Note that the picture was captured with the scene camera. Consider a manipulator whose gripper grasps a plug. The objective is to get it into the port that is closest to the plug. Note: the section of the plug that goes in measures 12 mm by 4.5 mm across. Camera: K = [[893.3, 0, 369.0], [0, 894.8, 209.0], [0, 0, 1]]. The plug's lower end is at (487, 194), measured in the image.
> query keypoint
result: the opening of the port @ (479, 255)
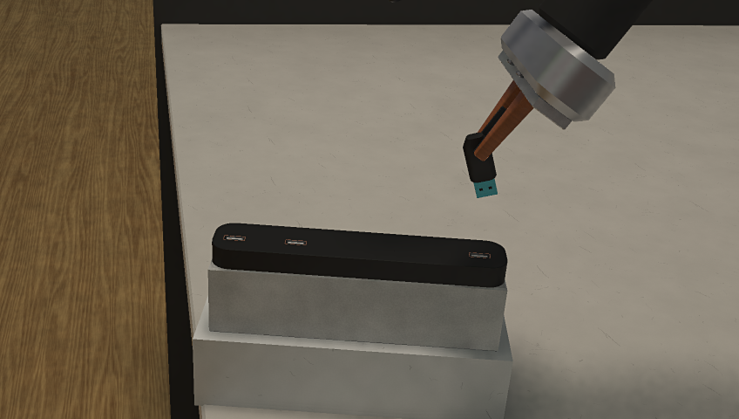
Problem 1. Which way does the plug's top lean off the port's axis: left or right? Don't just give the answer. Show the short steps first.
Tip at (487, 194)
30 mm back along its center line: (477, 151)
If it were straight, that would be at (493, 145)
The difference has a component of 14.9 px left
At about 1.83 px/mm, that's 14.9 / 1.83 = 8.1 mm
Its top leans asin(8.1 / 30) = 16° that way, so its tip points right
Answer: left

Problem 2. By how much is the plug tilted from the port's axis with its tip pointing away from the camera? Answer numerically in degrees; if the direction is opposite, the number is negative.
14

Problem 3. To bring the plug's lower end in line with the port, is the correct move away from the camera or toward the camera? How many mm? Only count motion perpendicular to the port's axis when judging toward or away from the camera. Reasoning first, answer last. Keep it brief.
Tip at (487, 194), port at (479, 255)
Gap along the axis ≈ 44.7 mm
Pushed straight in, it lands at (477, 262)
Its miss has a component of 7.3 px toward the camera
Scale that way ≈ 0.81 px/mm
Offset = 7.3 / 0.81 = 9.0 mm
Answer: away, 9.0 mm

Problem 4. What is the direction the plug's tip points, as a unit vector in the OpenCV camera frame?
[0.25, 0.77, 0.59]

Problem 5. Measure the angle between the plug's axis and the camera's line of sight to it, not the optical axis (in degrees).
53°

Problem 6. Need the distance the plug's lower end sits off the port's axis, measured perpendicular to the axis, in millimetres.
9.0 mm
